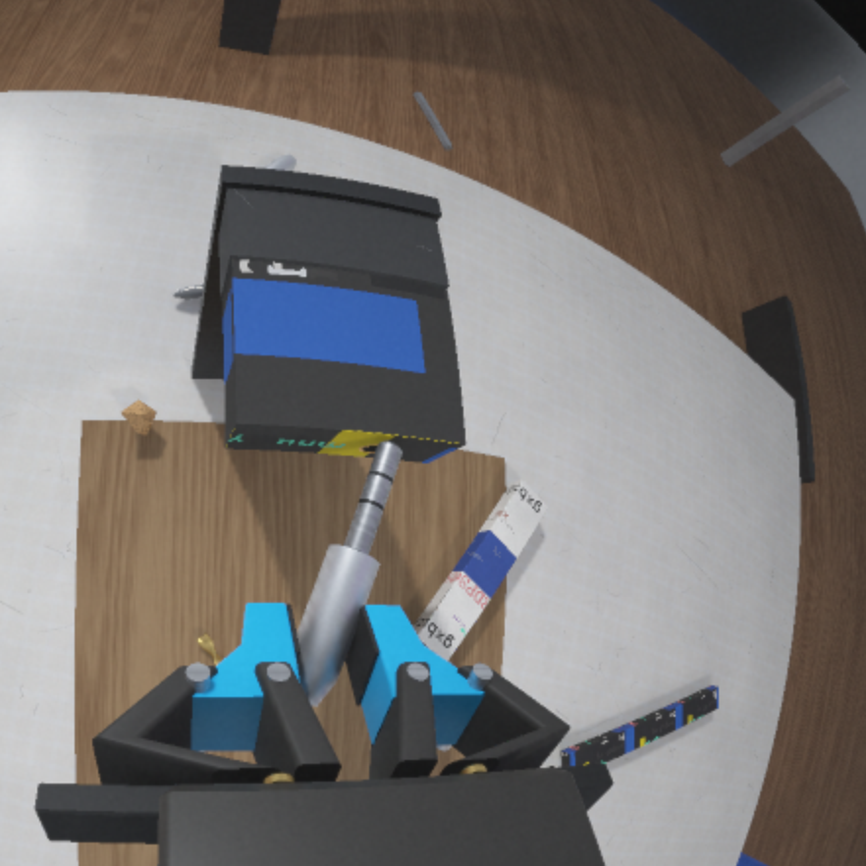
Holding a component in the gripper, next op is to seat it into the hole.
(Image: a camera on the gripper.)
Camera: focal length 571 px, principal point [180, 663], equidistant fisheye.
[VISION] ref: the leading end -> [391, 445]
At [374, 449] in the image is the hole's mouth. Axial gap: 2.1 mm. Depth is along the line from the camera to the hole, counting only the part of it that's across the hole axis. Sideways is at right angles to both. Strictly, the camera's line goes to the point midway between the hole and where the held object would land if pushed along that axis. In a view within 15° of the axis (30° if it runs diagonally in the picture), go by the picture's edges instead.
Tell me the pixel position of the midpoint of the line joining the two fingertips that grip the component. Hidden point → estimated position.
[319, 633]

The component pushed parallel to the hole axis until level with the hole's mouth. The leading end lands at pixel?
[390, 437]

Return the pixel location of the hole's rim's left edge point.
[361, 449]

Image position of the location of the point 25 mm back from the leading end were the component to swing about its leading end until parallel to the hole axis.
[394, 545]

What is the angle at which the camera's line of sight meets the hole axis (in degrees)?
75

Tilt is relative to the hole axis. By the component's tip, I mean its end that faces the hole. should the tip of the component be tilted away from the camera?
no

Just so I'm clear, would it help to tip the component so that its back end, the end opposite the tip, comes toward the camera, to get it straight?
No

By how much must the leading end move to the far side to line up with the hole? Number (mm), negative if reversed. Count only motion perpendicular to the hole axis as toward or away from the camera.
11.2

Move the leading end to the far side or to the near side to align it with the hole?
Far side

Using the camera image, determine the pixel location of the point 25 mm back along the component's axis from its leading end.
[360, 536]

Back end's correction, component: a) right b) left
a

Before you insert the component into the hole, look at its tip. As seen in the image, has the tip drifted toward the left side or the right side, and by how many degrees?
The right side, 19 degrees

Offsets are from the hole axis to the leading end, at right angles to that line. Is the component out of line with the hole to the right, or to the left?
right

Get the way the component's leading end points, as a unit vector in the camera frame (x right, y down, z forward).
[0.36, -0.93, -0.07]
